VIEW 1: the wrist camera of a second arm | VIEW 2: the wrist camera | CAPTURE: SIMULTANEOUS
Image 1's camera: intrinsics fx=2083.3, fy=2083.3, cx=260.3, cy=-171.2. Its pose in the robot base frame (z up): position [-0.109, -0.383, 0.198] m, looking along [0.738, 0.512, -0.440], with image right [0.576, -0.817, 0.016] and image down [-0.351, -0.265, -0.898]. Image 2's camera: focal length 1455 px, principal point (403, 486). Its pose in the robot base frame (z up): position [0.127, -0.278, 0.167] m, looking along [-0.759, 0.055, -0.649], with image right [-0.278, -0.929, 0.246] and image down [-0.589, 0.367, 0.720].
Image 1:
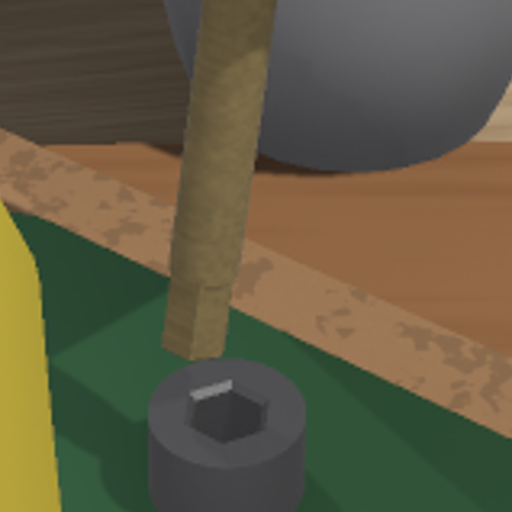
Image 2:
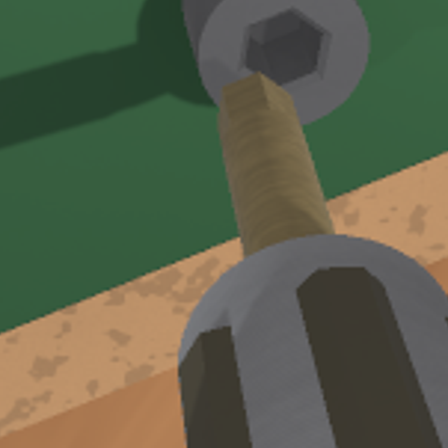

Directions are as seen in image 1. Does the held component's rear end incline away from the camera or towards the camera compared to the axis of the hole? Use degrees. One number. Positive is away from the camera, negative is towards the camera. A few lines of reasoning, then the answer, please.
If it were straight, the held component would be seen about 50° from end-on
It's seen about 59° from end-on
Its rear end leans 59 - 50 = 9° away from the camera, so its tip points towards the camera
Answer: 9
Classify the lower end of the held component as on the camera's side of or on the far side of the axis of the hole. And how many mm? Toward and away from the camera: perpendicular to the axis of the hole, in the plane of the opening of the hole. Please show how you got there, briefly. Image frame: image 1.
Image 1: tip at (193, 345), hole at (227, 411)
Image 2: tip at (253, 108), hole at (284, 53)
Let g be the gap along the axis, d the offset away from image 1's camera, and s the offset to the right in image 1
s ≈ -3.9 mm
In image 1 it looks 7.2 mm out along the axis: 0.75 g + 0.67 d + 0.01 s = 7.2
In image 2 it looks 3.9 mm out along the axis: 0.54 g - 0.66 d - 0.52 s = 3.9
Solving: g = 7.0 mm, d = 2.9 mm
Answer: far side, 2.9 mm
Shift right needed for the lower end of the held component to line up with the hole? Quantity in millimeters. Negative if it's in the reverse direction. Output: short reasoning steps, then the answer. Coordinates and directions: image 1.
Tip at (193, 345), hole at (227, 411)
Gap along the axis ≈ 7.0 mm
Pushed straight in, it lands at (193, 393)
Its miss has a component of 34.0 px left
Scale that way ≈ 8.69 px/mm
Offset = 34.0 / 8.69 = 3.9 mm
Answer: 3.9
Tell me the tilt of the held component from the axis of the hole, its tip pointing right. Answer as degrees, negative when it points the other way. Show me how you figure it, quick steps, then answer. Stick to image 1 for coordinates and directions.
Tip at (193, 345)
30 mm back along its center line: (225, 106)
If it were straight, that would be at (193, 126)
The difference has a component of 31.7 px right
At about 9.17 px/mm, that's 31.7 / 9.17 = 3.5 mm
Its rear end leans asin(3.5 / 30) = 7° that way, so its tip points left
Answer: -7
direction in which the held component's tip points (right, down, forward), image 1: [-0.13, 0.95, 0.28]
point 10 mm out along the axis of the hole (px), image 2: (304, 106)
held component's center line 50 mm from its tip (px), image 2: (322, 366)
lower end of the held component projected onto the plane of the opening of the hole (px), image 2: (241, 71)
